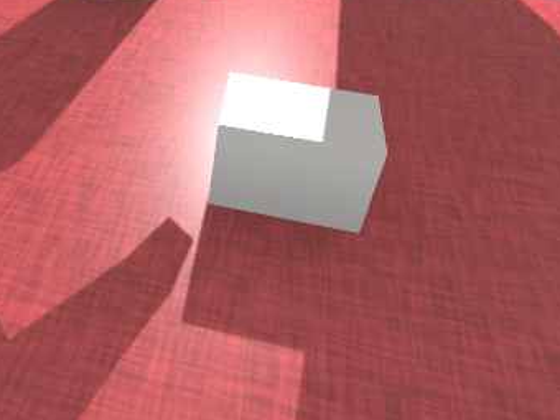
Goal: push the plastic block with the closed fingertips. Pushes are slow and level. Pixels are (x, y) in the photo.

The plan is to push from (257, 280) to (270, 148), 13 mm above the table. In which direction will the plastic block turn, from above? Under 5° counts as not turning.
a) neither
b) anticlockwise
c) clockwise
c
